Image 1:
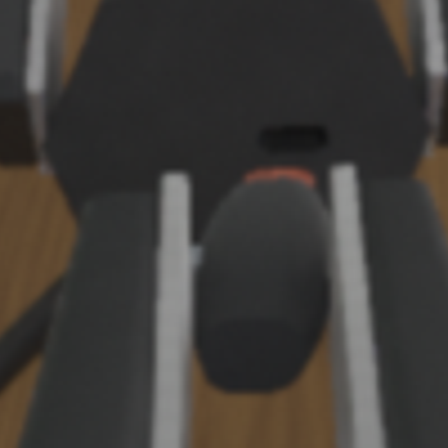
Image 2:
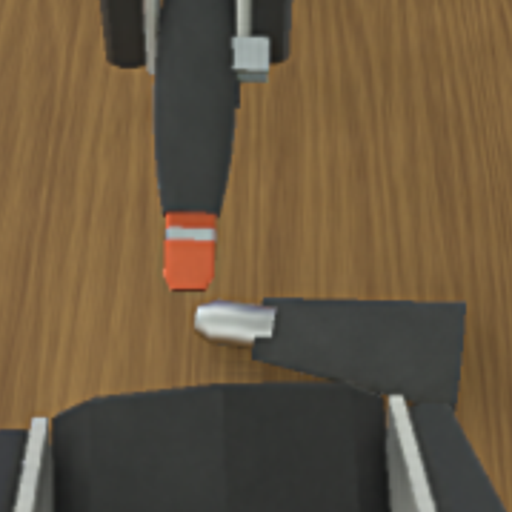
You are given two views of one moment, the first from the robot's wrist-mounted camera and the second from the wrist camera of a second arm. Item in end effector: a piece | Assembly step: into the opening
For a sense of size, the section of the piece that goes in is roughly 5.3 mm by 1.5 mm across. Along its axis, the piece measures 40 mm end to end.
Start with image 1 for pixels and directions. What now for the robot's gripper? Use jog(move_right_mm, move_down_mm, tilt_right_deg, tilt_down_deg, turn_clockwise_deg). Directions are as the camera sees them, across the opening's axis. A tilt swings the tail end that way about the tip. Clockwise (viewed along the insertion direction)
jog(1.6, -0.3, 4, 0, 0)
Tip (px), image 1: [278, 177]
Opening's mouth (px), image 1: [293, 139]
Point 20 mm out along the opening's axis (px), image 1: [302, 200]
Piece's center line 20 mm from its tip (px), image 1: [267, 253]
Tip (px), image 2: [188, 290]
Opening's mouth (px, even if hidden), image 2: [175, 406]
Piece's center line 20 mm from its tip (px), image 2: [195, 110]
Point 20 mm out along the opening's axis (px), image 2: [171, 213]
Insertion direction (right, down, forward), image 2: [0.07, 0.95, -0.32]
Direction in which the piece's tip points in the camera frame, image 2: [0.01, 0.94, -0.33]
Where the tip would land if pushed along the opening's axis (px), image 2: [191, 405]
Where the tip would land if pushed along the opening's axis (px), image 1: [274, 143]
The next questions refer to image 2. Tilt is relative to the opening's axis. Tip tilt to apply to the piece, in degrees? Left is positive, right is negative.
-4°
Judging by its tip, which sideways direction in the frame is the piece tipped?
Left
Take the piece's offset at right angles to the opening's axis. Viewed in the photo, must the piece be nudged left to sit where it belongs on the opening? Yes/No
Yes
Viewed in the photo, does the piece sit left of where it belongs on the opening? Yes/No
No
